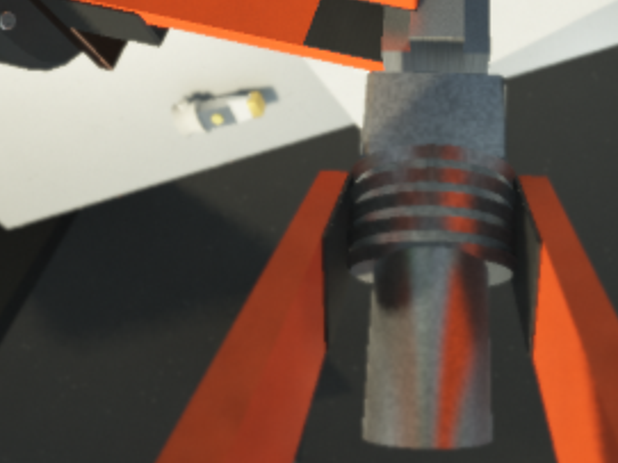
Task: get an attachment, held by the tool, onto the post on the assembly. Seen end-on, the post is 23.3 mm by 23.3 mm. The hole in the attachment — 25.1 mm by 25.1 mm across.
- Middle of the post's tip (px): [436, 65]
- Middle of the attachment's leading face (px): [435, 103]
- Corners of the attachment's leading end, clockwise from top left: [365, 69], [506, 73], [492, 130], [376, 127]
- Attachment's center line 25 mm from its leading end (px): [432, 216]
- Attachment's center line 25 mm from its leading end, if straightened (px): [432, 216]
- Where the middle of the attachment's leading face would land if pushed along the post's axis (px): [436, 65]
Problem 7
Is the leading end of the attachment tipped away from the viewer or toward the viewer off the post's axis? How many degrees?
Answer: 0°
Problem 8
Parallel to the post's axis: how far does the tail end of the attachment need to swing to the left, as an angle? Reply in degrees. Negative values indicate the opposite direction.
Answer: 0
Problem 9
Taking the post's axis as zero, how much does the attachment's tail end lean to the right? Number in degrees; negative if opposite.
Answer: 0
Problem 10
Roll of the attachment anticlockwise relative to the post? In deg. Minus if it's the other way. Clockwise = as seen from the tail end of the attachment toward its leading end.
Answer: 0
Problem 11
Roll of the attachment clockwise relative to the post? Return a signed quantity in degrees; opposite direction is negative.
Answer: 0
